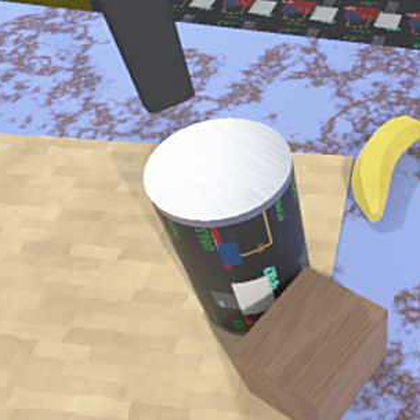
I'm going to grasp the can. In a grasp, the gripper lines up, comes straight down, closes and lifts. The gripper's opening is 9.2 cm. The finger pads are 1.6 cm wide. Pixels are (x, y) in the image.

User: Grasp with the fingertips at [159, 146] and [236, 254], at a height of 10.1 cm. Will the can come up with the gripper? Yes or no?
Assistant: Yes
